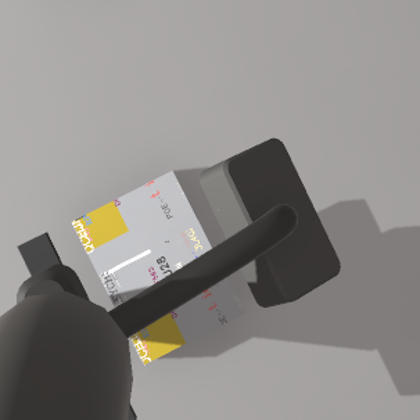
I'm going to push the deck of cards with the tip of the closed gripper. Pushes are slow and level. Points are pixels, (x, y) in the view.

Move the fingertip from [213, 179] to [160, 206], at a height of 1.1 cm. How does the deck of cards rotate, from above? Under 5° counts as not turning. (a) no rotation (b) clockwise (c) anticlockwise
c

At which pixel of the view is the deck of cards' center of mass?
[158, 266]
